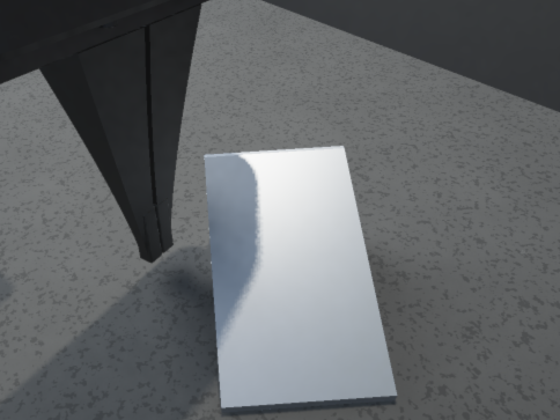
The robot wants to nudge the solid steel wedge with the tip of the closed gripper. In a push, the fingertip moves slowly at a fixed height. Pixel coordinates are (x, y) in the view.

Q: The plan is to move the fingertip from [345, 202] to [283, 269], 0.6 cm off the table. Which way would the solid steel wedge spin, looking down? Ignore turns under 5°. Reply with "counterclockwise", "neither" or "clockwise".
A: neither
